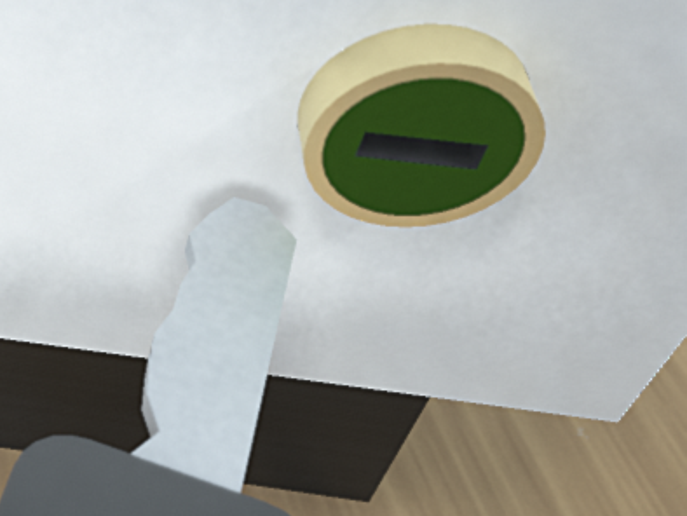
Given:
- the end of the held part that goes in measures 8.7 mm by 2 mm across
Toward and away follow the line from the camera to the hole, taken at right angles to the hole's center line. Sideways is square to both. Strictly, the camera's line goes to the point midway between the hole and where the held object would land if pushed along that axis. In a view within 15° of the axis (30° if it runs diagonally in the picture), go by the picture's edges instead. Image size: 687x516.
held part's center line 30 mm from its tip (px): (168, 492)
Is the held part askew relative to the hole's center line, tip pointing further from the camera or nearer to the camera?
further
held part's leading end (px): (246, 209)
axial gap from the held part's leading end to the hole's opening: 0.5 mm
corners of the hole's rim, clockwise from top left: (364, 131), (488, 144), (476, 169), (354, 155)
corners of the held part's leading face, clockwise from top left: (234, 197), (265, 205), (259, 222), (228, 213)
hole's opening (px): (420, 150)
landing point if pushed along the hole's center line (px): (246, 205)
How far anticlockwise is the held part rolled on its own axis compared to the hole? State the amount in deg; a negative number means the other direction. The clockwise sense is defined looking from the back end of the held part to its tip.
0
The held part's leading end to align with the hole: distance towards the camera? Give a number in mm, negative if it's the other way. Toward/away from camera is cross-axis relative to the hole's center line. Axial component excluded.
3.3
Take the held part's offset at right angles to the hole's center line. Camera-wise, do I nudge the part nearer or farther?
nearer
